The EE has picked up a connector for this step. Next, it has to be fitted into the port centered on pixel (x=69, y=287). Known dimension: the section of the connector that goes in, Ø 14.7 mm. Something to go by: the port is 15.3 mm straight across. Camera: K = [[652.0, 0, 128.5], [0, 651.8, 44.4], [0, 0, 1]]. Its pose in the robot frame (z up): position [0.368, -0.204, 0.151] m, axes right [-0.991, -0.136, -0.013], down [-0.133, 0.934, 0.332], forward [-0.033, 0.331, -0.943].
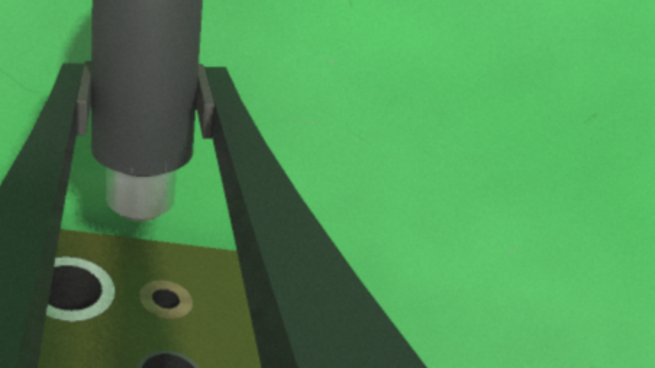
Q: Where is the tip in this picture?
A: (139, 207)
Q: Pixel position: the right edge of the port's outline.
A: (102, 292)
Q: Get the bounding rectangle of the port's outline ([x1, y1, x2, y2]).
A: [35, 265, 102, 311]
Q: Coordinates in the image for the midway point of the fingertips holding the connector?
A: (143, 77)
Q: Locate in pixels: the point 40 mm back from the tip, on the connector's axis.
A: (146, 28)
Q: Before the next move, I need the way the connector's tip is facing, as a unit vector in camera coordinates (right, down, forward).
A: [-0.02, 0.94, 0.34]
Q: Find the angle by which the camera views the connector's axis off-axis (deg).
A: 56 degrees
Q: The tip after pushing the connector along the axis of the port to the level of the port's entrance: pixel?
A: (124, 302)
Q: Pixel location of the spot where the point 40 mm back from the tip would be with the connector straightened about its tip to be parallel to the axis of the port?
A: (169, 30)
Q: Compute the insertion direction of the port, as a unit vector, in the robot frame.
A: [0.00, 1.00, 0.00]
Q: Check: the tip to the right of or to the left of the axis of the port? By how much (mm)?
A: Right, 13 mm
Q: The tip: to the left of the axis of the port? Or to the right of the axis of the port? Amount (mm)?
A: Right, 13 mm
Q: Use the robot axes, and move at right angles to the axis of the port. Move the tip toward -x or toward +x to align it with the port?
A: +x
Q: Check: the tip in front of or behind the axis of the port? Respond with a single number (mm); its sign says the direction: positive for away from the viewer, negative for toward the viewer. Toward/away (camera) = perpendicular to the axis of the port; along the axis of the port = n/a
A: -2
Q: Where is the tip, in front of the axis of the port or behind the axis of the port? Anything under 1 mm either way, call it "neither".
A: In front
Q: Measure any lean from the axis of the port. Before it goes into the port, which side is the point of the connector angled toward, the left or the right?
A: It's angled toward the right.
